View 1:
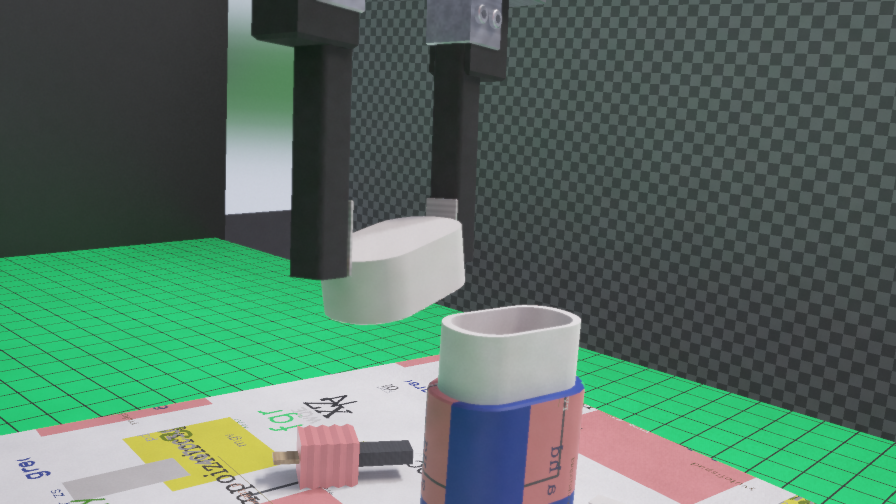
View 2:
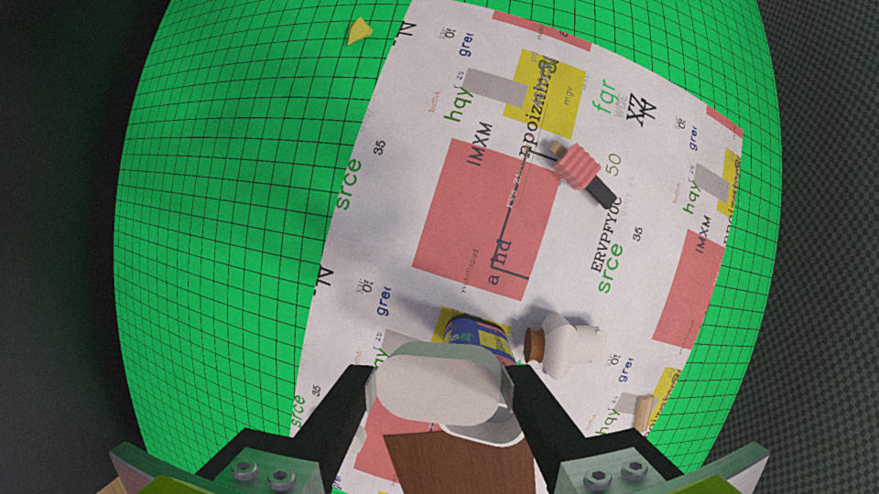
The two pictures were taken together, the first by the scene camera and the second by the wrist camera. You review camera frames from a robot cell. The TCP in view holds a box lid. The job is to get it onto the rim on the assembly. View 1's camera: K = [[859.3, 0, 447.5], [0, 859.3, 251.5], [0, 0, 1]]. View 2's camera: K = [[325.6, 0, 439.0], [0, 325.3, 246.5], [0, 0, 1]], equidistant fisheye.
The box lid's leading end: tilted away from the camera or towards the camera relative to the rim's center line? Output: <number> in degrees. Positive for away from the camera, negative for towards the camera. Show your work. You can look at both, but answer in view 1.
Leading end at (397, 295)
10 mm back along its center line: (394, 260)
If it were straight, that would be at (399, 260)
The difference has a component of 0.8 px towards the camera
At about 0.79 px/mm, that's 0.8 / 0.79 = 1.0 mm
Its tail end leans asin(1.0 / 10) = 6° that way, so its leading end points away from the camera
Answer: 6
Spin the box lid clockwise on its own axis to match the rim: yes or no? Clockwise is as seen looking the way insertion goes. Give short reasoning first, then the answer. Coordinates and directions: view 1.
Across its leading end, its midline runs from (359, 289) to (436, 302)
Matched to the rim, that would run from (371, 285) to (425, 306)
So it's rolled about 19° counterclockwise
Answer: yes
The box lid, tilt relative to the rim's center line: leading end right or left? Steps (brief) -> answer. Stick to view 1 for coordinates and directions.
Leading end at (397, 295)
10 mm back along its center line: (394, 260)
If it were straight, that would be at (399, 260)
The difference has a component of 4.7 px left
At about 3.67 px/mm, that's 4.7 / 3.67 = 1.3 mm
Its tail end leans asin(1.3 / 10) = 7° that way, so its leading end points right
Answer: right
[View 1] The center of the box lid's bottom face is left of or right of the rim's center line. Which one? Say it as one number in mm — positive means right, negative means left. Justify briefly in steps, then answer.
Leading end at (397, 295), rim at (512, 319)
Gap along the axis ≈ 4.7 mm
Pushed straight on, it lands at (396, 312)
Its miss has a component of 117.0 px left
Scale that way ≈ 3.63 px/mm
Offset = 117.0 / 3.63 = 32.2 mm
Answer: -32.2
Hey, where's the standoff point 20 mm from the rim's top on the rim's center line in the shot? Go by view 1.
(518, 248)
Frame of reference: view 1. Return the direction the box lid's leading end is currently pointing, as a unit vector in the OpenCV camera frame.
[0.07, 0.96, 0.28]
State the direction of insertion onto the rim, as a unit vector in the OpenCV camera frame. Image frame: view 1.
[-0.06, 0.98, 0.19]
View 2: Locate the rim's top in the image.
(484, 422)
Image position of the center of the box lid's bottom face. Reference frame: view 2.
(444, 373)
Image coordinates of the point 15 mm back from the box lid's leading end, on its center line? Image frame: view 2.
(436, 389)
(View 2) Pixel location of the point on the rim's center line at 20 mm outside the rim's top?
(487, 450)
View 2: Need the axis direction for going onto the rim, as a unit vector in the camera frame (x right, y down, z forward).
[0.07, -0.08, 0.99]
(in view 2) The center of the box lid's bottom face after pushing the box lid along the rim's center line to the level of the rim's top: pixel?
(445, 368)
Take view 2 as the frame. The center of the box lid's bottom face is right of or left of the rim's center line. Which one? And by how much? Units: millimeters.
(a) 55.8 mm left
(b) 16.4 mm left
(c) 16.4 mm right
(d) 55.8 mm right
b
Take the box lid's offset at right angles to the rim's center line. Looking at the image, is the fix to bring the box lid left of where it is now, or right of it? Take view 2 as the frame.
The fix is to bring it right.
